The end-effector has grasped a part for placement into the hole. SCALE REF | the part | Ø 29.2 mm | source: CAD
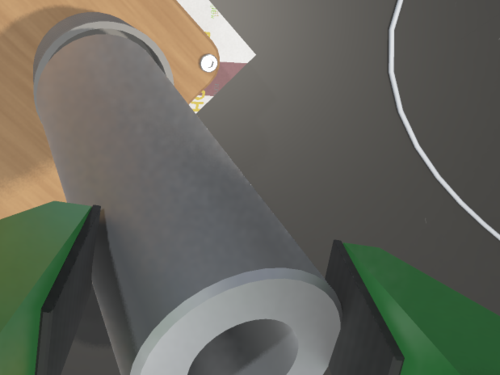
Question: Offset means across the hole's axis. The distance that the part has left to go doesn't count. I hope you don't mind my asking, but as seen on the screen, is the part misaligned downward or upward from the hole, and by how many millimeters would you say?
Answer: Upward, 0.6 mm

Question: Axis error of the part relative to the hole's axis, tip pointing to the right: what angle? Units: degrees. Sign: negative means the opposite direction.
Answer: -6

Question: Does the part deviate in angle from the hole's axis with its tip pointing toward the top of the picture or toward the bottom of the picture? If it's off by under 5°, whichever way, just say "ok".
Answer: Up

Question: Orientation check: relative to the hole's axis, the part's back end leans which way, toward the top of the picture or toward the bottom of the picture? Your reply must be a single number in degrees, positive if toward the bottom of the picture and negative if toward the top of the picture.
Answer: 13
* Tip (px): [101, 94]
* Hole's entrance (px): [105, 92]
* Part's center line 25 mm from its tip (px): [127, 145]
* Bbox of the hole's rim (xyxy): [41, 28, 167, 152]
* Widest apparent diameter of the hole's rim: 127 px
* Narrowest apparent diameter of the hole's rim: 124 px
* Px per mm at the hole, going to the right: 4.2
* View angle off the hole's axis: 13°
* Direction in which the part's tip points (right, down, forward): [-0.35, -0.48, 0.80]

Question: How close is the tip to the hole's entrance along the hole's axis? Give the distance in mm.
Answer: Hard to tell from nearly end-on: probably 0 to 10 mm. A look from the side would settle it.
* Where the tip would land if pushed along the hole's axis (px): [98, 90]
